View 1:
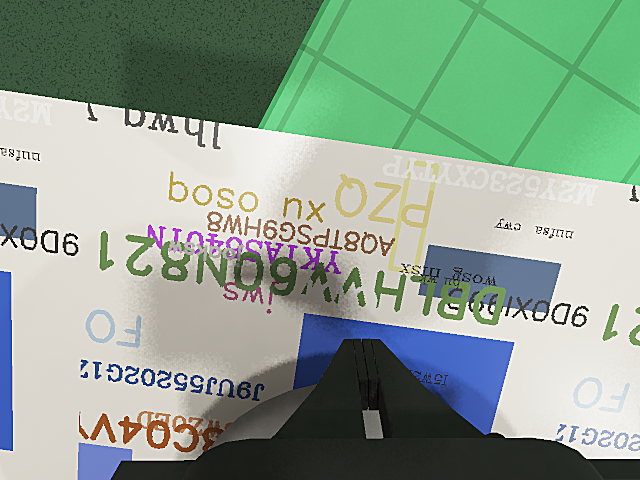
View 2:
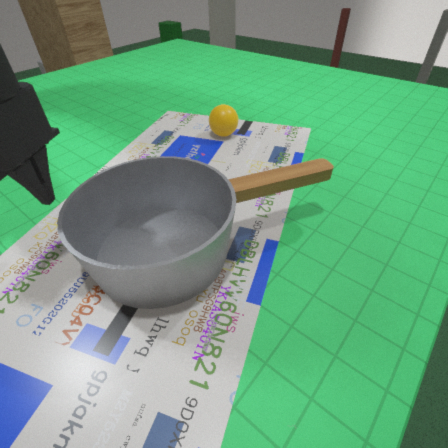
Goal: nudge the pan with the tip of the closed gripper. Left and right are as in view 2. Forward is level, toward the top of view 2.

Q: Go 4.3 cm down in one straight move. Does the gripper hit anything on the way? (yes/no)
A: no
